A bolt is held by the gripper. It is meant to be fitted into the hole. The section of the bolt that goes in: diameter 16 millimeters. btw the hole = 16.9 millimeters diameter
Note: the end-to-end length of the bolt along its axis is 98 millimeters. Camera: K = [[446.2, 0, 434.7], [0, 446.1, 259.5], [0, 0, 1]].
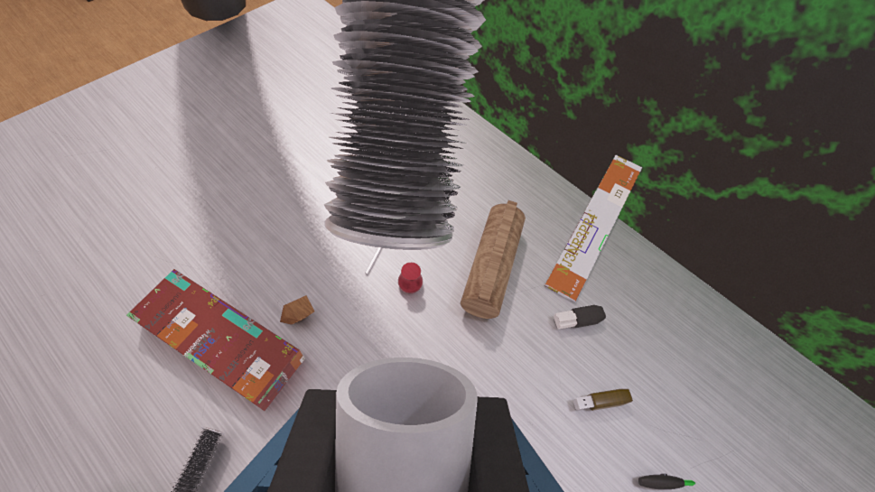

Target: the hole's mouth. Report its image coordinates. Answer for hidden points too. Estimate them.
(407, 389)
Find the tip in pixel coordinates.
(389, 233)
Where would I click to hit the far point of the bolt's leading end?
(391, 221)
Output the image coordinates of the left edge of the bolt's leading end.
(329, 226)
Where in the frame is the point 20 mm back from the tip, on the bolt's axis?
(407, 55)
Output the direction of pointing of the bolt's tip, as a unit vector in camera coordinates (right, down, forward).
[-0.13, 0.95, 0.27]
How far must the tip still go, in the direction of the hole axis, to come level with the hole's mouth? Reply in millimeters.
23.5 mm
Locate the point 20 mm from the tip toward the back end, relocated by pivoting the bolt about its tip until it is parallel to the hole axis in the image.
(397, 55)
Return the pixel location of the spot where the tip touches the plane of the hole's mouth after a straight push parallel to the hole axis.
(381, 404)
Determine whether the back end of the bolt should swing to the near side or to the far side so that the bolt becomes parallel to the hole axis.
far side
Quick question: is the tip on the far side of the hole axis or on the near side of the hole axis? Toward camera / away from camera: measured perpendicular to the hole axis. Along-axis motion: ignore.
near side
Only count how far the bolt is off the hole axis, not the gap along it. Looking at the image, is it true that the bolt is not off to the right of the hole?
Yes
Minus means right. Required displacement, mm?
-3.5 mm
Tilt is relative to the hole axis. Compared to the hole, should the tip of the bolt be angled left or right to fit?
Right.
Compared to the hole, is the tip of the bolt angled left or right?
Left.
